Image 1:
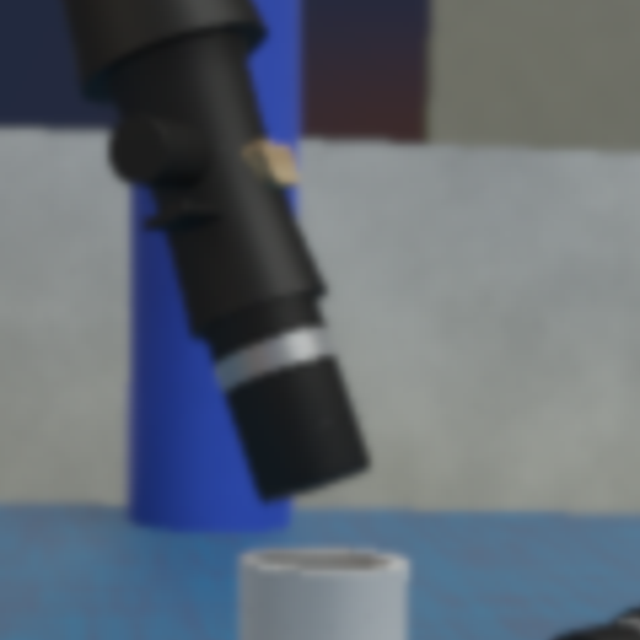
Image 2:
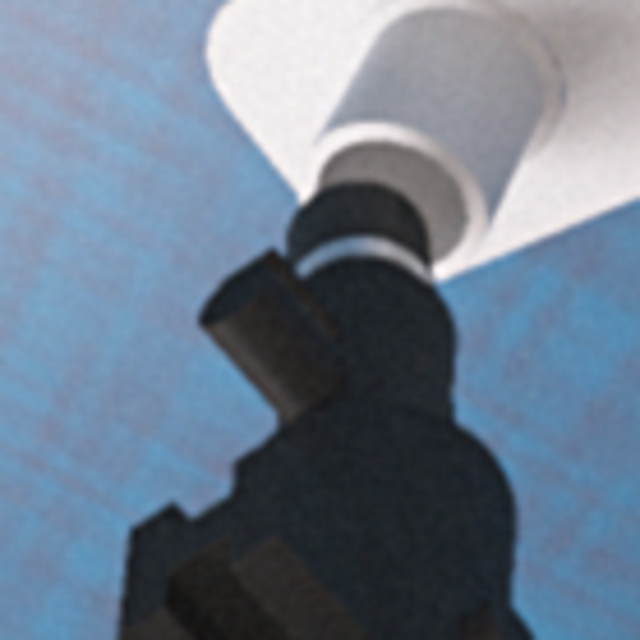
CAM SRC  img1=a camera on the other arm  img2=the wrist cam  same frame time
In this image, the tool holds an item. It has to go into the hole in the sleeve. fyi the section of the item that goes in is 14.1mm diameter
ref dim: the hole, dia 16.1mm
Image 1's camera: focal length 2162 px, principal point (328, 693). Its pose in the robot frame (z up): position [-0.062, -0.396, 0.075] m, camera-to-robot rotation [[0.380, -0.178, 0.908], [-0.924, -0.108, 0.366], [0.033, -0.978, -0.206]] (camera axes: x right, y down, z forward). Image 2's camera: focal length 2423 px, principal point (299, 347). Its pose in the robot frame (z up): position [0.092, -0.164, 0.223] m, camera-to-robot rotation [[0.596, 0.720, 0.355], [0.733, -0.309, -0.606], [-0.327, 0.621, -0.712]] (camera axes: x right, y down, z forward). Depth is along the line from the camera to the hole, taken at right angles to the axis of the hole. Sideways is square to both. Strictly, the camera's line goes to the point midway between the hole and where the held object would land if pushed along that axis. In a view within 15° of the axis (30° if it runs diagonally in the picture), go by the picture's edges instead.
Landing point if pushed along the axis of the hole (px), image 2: (384, 190)
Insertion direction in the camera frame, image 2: [0.33, -0.62, 0.71]
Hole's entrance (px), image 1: (324, 560)
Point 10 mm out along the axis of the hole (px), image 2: (360, 264)
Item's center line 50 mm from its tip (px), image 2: (370, 515)

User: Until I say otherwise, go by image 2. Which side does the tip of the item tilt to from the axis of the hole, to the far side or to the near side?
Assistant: Far side

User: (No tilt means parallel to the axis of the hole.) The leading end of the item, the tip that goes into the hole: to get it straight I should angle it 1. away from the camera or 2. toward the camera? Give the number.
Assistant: 2
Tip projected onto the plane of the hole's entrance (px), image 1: (314, 561)

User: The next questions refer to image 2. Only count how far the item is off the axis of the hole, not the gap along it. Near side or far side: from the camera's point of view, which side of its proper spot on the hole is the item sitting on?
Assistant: Near side
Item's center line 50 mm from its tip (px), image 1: (180, 78)
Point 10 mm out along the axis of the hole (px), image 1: (326, 475)
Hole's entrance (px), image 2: (391, 205)
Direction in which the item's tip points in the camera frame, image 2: [0.00, -0.47, 0.88]
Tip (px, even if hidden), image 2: (357, 242)

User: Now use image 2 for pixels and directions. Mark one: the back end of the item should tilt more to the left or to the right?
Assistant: left
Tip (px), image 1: (316, 486)

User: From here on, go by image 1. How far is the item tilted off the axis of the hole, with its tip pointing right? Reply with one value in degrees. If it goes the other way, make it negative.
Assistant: +20.4

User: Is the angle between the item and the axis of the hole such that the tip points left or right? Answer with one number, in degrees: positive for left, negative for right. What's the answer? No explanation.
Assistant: -20.4
